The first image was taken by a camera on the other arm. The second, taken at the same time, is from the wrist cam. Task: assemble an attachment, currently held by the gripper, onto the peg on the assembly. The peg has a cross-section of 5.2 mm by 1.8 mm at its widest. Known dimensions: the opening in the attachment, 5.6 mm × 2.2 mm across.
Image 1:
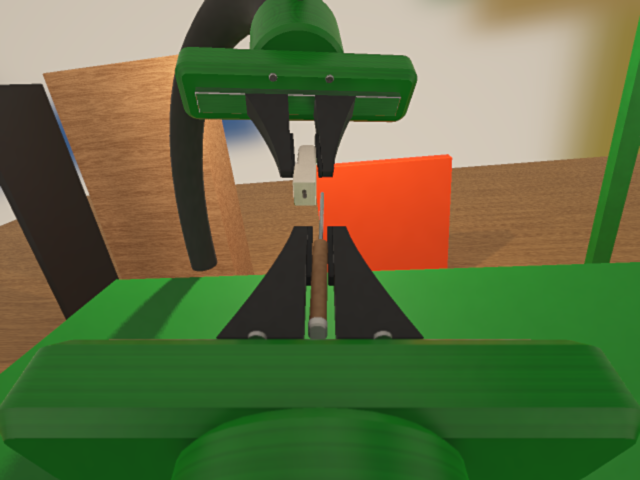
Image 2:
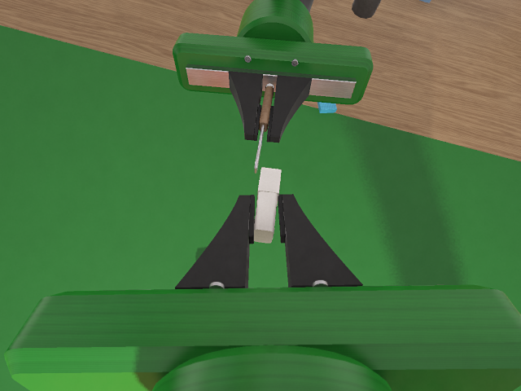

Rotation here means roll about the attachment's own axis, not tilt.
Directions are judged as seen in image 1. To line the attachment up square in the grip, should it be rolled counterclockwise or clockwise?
Clockwise
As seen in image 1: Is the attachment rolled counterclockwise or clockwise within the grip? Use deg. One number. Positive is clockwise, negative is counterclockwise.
-5
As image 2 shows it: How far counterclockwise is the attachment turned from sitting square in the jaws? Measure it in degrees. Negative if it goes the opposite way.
-5
